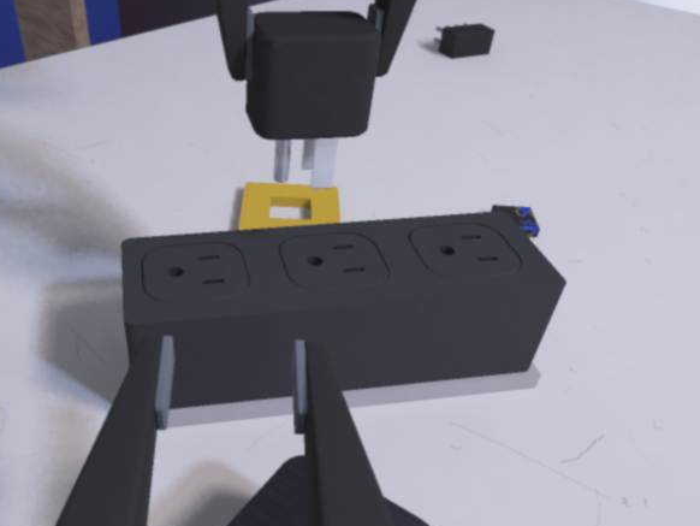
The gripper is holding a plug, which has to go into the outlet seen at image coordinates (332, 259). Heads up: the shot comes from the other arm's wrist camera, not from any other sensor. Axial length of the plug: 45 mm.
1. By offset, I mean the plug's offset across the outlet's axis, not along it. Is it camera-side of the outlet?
No.
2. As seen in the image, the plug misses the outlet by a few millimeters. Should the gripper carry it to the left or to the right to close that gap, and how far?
To the right, 13 mm
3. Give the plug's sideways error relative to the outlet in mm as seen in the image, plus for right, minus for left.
-13 mm
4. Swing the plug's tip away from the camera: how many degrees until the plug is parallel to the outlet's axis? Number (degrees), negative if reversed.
2
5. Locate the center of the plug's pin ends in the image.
[299, 179]
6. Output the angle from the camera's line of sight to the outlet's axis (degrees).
56
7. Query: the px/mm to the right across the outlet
3.2
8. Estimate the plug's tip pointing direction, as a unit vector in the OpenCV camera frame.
[-0.02, 0.76, 0.65]
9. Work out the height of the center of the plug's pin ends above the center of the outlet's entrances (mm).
22
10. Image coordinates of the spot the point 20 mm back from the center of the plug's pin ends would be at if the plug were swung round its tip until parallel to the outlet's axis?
[304, 115]
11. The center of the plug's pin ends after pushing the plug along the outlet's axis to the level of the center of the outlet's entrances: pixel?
[294, 240]
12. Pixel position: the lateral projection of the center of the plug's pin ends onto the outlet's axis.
[341, 196]
